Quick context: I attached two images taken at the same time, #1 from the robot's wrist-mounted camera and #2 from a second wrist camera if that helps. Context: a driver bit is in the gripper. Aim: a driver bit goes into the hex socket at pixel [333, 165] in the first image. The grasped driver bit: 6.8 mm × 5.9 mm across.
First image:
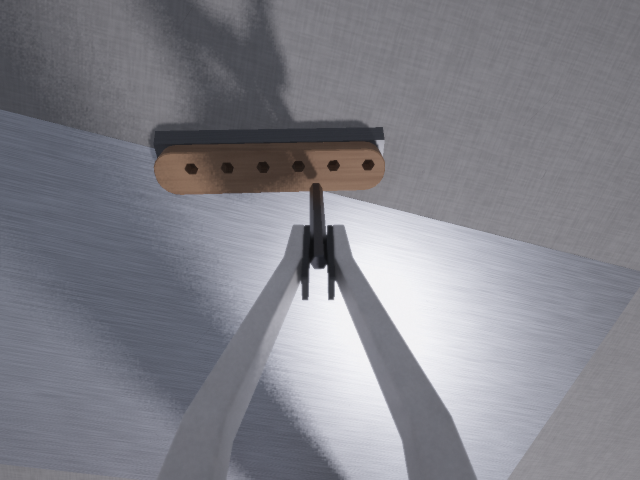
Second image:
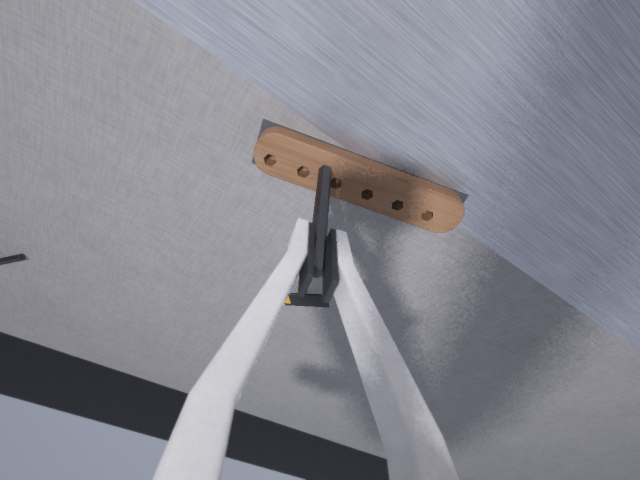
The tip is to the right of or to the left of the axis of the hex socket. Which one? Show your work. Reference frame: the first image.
Tip at (316, 188), hex socket at (333, 165)
Gap along the axis ≈ 7.9 mm
Pushed straight in, it lands at (315, 181)
Its miss has a component of 20.5 px to the left
Scale that way ≈ 1.88 px/mm
Offset = 20.5 / 1.88 = 10.9 mm
Answer: Left

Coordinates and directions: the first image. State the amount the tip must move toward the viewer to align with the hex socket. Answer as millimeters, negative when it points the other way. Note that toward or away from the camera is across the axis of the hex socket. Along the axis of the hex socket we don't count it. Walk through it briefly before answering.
The first image: tip at (316, 188), hex socket at (333, 165)
The second image: tip at (325, 170), hex socket at (303, 171)
Let g be the gap along the axis, d the offset away from the first image's camera, and s the offset to the right in the first image
s ≈ -10.9 mm
In the first image it looks 9.1 mm out along the axis: 0.42 g + 0.91 d + 0.06 s = 9.1
In the second image it looks -3.5 mm out along the axis: 0.43 g - 0.9 d + 0.05 s = -3.5
Solving: g = 7.9 mm, d = 7.1 mm
Answer: 7.1

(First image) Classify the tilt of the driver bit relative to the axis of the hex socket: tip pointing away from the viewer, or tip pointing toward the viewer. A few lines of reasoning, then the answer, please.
If it were straight, the driver bit would be seen about 28° from end-on
It's seen about 22° from end-on
Its back end leans 28 - 22 = 6° toward the viewer, so its tip points away from the viewer
Answer: Away
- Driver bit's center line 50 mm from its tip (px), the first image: (317, 234)
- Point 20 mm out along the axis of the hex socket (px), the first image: (337, 183)
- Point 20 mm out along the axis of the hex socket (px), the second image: (299, 189)
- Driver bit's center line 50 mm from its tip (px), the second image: (319, 234)
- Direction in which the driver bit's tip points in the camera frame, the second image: [0.06, -0.66, 0.75]
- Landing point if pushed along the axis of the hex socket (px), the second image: (325, 163)

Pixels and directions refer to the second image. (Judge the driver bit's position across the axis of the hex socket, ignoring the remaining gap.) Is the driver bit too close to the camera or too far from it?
Too close
